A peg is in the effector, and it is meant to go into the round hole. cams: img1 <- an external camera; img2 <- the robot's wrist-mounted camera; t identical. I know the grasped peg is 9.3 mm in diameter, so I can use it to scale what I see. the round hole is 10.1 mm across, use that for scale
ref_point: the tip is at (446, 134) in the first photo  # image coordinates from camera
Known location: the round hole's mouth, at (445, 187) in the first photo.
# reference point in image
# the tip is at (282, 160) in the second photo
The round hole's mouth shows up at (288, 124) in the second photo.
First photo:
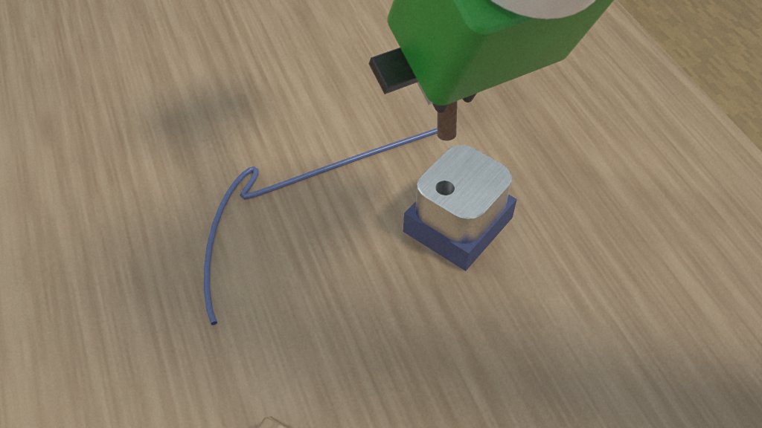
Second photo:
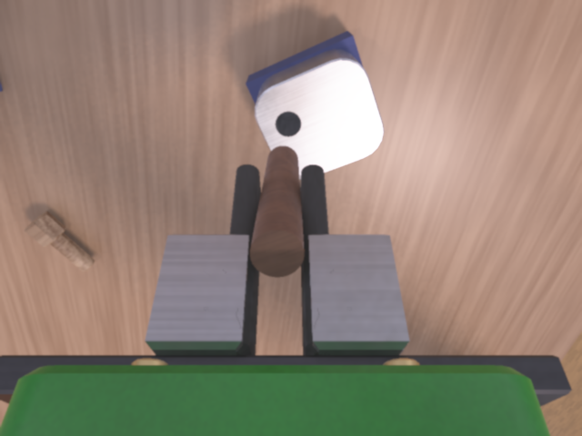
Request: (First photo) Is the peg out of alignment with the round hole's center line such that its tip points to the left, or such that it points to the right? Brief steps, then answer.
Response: Tip at (446, 134)
10 mm back along its center line: (447, 118)
If it were straight, that would be at (448, 119)
The difference has a component of 1.5 px to the left
At about 2.12 px/mm, that's 1.5 / 2.12 = 0.7 mm
Its tail end leans asin(0.7 / 10) = 4° that way, so its tip points to the right
Answer: Right
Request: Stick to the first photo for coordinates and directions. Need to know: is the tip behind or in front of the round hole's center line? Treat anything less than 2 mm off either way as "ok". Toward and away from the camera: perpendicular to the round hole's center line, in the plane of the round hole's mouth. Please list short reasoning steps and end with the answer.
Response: The first photo: tip at (446, 134), round hole at (445, 187)
The second photo: tip at (282, 160), round hole at (288, 124)
Let g be the gap along the axis, d the offset away from the first photo's camera, and s the offset to the right in the first photo
s ≈ -2.2 mm
In the first photo it looks 25.8 mm out along the axis: 0.65 g + 0.76 d = 25.8
In the second photo it looks 10.6 mm out along the axis: 0.3 g - 0.76 d + 0.57 s = 10.6
Solving: g = 39.6 mm, d = 0.0 mm
Answer: ok
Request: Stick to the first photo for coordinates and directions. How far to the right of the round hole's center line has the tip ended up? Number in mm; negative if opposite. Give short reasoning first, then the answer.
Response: Tip at (446, 134), round hole at (445, 187)
Gap along the axis ≈ 39.7 mm
Pushed straight in, it lands at (440, 187)
Its miss has a component of 4.2 px to the left
Scale that way ≈ 1.91 px/mm
Offset = 4.2 / 1.91 = 2.2 mm
Answer: -2.2
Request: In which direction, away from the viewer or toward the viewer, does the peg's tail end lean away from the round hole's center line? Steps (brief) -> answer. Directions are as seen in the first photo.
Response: If it were straight, the peg would be seen about 44° from end-on
It's seen about 49° from end-on
Its tail end leans 49 - 44 = 5° away from the viewer, so its tip points toward the viewer
Answer: Away
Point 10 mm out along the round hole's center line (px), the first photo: (446, 175)
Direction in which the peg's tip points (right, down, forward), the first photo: [0.05, 0.69, 0.73]
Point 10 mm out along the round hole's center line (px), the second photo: (288, 132)
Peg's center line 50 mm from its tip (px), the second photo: (278, 237)
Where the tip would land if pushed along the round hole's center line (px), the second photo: (283, 120)
